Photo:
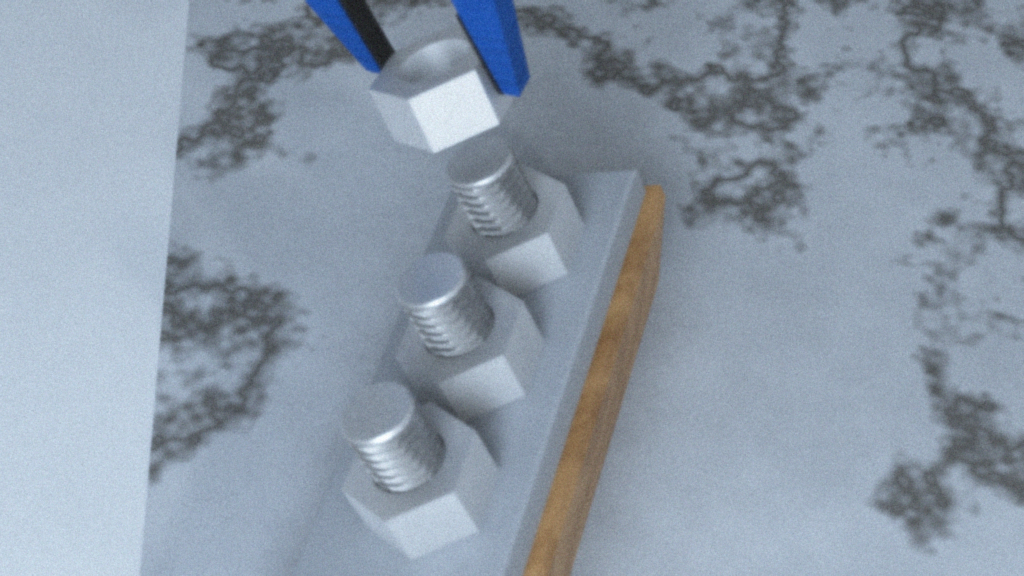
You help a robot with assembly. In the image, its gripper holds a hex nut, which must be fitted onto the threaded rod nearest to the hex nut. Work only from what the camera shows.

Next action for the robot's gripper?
Swing the hex nut's rear end 9.7° nearer to the camera, pivoting on its leading end. Shift the hex nut 1 mm to the left and 1 mm nearer to the camera. Then slide it straight on.
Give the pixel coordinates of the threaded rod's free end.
[477, 160]
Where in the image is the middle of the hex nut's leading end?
[458, 113]
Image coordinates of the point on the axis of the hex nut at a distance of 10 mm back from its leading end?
[440, 74]
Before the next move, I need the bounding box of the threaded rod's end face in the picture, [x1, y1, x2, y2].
[447, 137, 508, 184]
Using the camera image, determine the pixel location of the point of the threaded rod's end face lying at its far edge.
[468, 142]
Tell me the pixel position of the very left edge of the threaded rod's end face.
[448, 175]
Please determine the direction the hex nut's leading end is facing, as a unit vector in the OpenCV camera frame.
[0.37, 0.77, 0.52]
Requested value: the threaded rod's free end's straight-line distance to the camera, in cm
37.9 cm
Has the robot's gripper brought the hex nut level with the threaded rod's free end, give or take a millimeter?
no
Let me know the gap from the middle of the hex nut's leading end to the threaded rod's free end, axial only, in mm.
13
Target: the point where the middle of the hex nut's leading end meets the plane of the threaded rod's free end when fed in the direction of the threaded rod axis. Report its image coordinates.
[480, 156]
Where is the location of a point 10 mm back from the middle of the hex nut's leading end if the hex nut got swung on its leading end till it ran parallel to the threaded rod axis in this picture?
[440, 79]
